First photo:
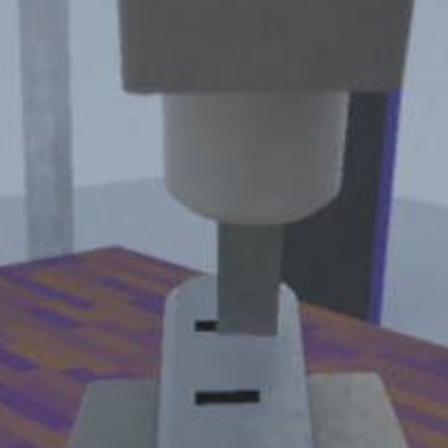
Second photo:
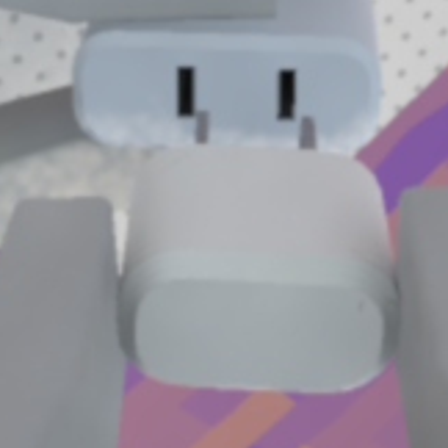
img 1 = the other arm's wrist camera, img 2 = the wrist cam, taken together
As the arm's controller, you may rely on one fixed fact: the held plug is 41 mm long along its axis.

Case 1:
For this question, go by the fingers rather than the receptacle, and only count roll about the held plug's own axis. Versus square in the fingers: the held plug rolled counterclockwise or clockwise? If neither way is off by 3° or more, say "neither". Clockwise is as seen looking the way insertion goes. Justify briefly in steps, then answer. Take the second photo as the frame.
Across its tip, its midline runs from [195, 132] to [311, 138]
Square in the fingers, that would run from [195, 137] to [311, 133]
So it's rolled about 5° clockwise
Answer: clockwise
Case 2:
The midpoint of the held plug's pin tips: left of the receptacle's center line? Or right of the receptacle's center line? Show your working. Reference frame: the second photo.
Tip at [253, 135], receptacle at [236, 93]
Gap along the axis ≈ 6.3 mm
Pushed straight in, it lands at [255, 113]
Its miss has a component of 21.1 px right
Scale that way ≈ 7.93 px/mm
Offset = 21.1 / 7.93 = 2.7 mm
Answer: right
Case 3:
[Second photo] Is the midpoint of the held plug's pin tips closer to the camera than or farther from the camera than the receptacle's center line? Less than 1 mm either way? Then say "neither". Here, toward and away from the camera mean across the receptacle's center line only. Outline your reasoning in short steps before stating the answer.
The second photo: tip at [253, 135], receptacle at [236, 93]
The first photo: tip at [248, 300], receptacle at [226, 359]
Let g be the gap along the axis, d the offset away from the second photo's camera, and s the offset to the right in the second photo
s ≈ 2.7 mm
In the second photo it looks 4.8 mm out along the axis: 0.41 g + 0.91 d - 0.02 s = 4.8
In the first photo it looks 6.4 mm out along the axis: 0.77 g - 0.05 d + 0.63 s = 6.4
Solving: g = 6.3 mm, d = 2.5 mm
Answer: farther
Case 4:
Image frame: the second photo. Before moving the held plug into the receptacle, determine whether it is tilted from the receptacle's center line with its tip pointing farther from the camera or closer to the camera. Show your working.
If it were straight, the held plug would be seen about 26° from end-on
It's seen about 28° from end-on
Its back end leans 28 - 26 = 2° farther from the camera, so its tip points closer to the camera
Answer: closer
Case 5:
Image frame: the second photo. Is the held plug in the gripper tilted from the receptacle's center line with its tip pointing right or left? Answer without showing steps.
left
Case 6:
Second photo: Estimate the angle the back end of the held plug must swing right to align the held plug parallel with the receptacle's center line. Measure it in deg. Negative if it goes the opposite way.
-3
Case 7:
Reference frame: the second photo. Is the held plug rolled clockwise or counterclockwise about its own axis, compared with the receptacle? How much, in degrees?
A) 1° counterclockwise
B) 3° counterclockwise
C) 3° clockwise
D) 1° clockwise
C
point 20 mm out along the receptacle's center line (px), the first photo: [220, 203]
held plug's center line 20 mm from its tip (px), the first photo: [253, 127]
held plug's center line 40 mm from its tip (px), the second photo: [258, 332]
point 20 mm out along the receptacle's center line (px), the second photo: [227, 167]
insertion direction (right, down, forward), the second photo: [0.06, -0.51, 0.86]
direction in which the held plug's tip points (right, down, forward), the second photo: [0.01, -0.55, 0.84]
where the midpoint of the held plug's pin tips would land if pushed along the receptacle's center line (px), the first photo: [248, 345]
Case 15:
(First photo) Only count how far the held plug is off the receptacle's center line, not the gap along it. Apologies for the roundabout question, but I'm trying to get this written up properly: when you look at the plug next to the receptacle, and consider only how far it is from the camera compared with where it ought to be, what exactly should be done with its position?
Move it closer to the camera
